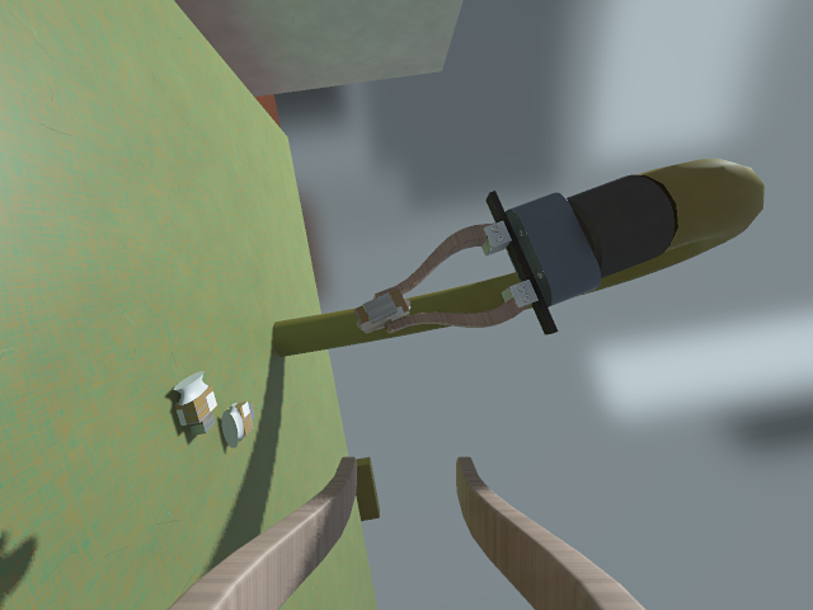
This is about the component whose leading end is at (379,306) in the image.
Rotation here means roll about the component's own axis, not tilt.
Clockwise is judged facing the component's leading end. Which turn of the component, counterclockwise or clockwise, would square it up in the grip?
Clockwise
